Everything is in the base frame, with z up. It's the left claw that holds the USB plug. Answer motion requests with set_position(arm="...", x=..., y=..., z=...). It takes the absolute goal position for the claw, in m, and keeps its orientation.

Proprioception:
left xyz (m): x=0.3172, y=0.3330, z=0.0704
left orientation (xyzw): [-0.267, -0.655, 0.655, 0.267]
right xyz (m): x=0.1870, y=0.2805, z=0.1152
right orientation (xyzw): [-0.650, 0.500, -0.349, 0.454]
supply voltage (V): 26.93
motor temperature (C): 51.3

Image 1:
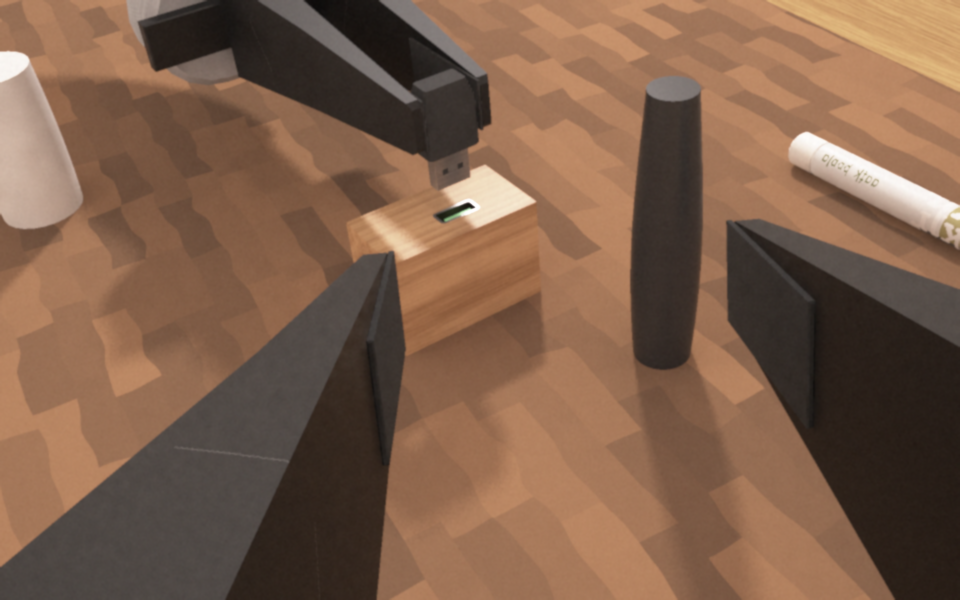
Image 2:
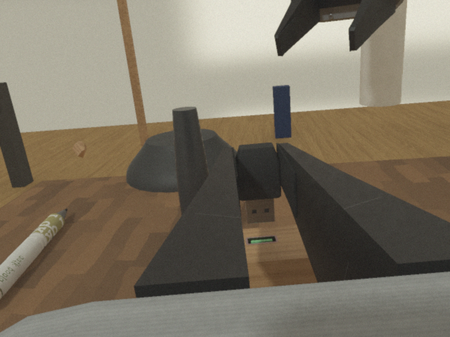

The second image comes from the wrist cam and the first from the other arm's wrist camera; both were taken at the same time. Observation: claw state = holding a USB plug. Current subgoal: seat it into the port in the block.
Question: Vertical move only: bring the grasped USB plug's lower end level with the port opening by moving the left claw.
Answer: set_position(arm="left", x=0.3172, y=0.3330, z=0.0601)
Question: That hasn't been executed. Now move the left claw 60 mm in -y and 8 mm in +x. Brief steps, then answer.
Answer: Now at x=0.3172, y=0.3330, z=0.0704
Move by x=0.0080, y=-0.0600, z=0.0000
x: 0.3172 + 0.0080 = 0.3252
y: 0.3330 - 0.0600 = 0.2730
z: 0.0704 + 0.0000 = 0.0704
=> set_position(arm="left", x=0.3252, y=0.2730, z=0.0704)
